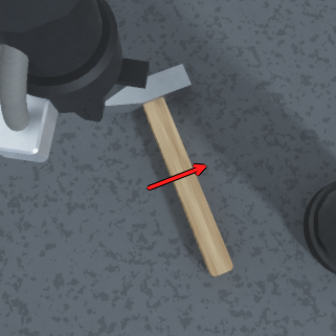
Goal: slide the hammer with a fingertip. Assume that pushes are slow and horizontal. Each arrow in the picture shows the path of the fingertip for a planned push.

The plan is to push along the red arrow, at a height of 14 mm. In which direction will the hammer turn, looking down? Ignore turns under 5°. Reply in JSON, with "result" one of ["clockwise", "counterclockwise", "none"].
{"result": "counterclockwise"}
